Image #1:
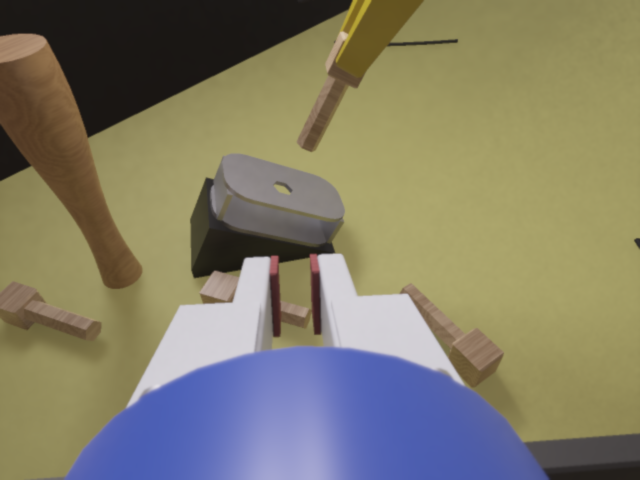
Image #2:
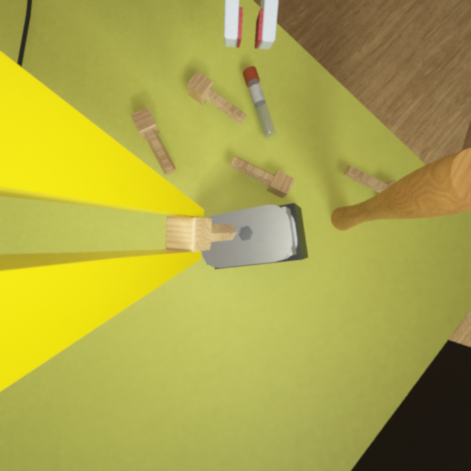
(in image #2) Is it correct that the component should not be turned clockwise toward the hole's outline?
Yes

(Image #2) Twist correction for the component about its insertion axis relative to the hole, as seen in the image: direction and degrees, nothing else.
counterclockwise 12°

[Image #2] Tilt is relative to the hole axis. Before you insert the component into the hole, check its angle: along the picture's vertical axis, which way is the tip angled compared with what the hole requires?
Up

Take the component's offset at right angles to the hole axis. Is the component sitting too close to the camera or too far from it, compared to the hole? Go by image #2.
Too far

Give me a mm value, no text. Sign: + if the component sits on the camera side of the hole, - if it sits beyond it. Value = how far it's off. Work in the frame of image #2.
-1.0
